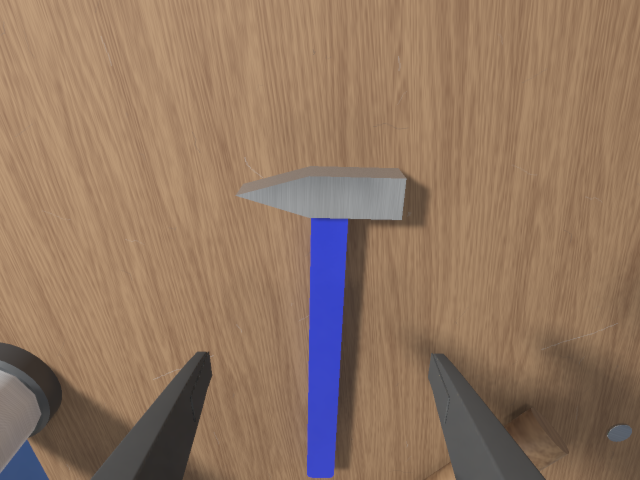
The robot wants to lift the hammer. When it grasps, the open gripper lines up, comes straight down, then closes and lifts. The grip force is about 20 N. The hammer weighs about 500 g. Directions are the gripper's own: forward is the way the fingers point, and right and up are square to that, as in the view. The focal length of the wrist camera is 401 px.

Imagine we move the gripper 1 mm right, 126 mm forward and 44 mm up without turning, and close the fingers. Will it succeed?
No.

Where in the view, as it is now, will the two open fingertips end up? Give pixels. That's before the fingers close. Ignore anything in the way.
[256, 172] and [390, 173]

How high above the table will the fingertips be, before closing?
10 mm

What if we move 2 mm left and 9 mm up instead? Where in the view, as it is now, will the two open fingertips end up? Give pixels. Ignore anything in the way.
[203, 345] and [426, 347]

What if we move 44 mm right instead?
[324, 364] and [543, 366]

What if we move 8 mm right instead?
[232, 363] and [451, 365]

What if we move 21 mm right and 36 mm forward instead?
[275, 311] and [455, 312]

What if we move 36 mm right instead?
[303, 364] and [522, 365]

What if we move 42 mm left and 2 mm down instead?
[104, 367] and [321, 368]

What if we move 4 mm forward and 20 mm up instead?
[207, 314] and [433, 316]
